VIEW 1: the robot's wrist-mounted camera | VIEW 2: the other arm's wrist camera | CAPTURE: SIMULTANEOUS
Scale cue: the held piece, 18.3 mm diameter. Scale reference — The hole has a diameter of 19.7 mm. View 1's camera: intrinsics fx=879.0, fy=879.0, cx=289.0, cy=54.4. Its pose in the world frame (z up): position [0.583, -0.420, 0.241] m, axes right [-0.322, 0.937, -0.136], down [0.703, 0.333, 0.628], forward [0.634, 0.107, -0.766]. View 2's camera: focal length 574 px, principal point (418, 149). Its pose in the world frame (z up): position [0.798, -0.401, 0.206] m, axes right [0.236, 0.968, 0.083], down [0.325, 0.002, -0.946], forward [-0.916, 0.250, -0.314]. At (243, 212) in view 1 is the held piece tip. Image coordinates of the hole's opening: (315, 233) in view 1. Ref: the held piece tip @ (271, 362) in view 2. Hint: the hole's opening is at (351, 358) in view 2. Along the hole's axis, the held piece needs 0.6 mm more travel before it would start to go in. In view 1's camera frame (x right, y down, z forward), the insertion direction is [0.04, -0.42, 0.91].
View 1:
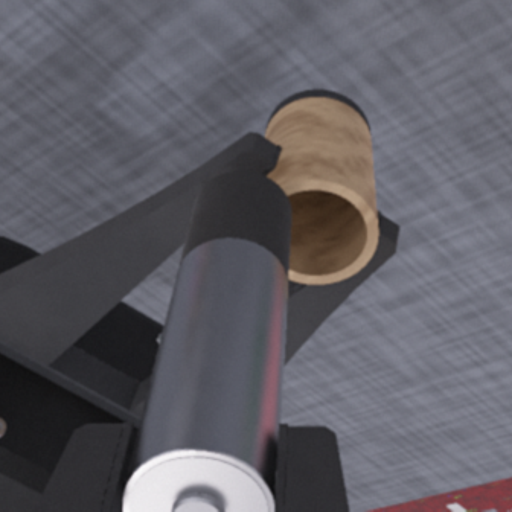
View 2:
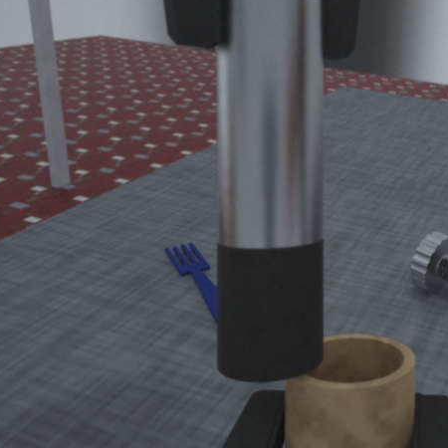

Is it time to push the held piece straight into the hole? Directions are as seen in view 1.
Not yet. Swing the held piece's tail end 3° further from the camera, pivoting on its tip. Move the held piece 13.8 mm to the right and 3.7 mm further from the camera. Then slide it straight in.
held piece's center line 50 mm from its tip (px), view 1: (212, 414)
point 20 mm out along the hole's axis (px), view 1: (312, 305)
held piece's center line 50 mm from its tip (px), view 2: (270, 82)
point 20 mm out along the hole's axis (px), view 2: (352, 251)
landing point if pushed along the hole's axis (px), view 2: (271, 366)
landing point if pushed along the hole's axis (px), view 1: (243, 210)

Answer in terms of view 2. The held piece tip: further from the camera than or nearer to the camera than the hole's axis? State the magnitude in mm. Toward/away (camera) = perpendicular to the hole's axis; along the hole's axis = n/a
nearer, 1.2 mm
